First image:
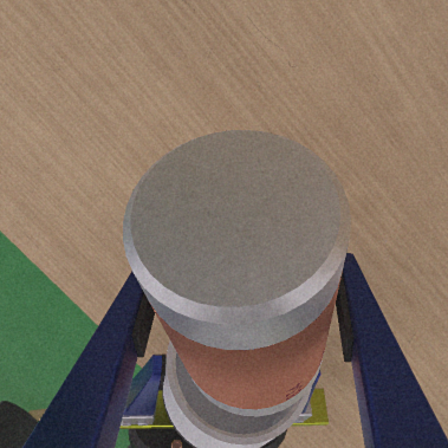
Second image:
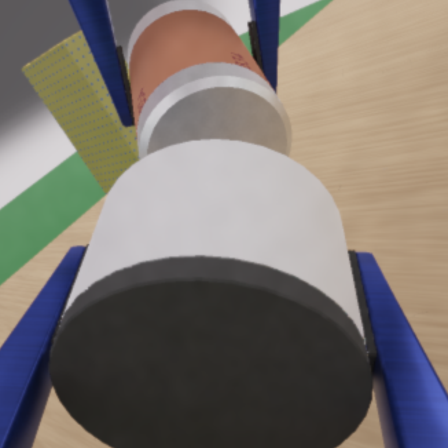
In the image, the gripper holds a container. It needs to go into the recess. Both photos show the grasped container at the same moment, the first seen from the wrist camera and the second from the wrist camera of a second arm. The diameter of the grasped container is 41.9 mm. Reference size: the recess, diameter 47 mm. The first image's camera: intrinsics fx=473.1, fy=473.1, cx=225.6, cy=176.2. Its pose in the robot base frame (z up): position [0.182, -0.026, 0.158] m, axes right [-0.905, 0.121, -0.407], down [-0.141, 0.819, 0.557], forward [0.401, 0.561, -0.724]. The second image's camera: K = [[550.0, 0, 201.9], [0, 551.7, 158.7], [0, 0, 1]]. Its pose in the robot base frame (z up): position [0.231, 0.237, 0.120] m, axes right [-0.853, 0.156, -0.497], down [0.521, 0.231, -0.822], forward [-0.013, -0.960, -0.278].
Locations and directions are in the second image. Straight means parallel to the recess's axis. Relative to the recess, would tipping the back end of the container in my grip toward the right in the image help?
Yes

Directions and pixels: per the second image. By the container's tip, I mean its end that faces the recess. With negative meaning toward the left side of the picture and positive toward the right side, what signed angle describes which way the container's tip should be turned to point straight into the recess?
-13.6°

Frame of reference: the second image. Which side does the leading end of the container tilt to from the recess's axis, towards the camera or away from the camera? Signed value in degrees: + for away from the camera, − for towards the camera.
-3.1

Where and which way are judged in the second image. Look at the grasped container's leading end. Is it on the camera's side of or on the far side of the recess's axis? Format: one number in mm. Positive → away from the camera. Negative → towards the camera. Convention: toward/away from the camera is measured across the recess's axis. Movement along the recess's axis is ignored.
-3.0

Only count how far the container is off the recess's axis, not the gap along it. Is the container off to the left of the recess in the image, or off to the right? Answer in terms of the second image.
It's off to the left.

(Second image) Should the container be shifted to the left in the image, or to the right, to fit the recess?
It should be shifted to the right.

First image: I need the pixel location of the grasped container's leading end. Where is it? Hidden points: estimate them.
(253, 342)

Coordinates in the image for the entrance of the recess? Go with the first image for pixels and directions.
(240, 360)

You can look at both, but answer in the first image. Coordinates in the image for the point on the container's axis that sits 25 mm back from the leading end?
(248, 310)

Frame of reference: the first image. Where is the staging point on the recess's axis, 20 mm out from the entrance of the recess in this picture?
(251, 343)

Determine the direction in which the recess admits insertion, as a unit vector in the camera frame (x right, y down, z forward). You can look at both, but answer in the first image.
[-0.15, 0.59, 0.79]

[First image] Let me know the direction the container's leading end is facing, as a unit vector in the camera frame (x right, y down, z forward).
[0.09, 0.61, 0.79]

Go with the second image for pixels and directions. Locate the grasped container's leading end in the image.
(218, 152)

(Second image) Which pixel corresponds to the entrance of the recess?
(219, 242)

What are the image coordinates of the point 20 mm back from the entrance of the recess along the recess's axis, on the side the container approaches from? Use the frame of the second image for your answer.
(224, 188)

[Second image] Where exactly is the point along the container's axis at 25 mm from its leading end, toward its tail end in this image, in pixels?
(203, 110)

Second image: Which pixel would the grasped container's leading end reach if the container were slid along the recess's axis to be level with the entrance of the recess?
(209, 231)

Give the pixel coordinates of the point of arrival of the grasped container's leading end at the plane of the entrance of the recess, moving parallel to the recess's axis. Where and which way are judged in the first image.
(235, 369)

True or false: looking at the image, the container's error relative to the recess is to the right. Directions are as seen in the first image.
False
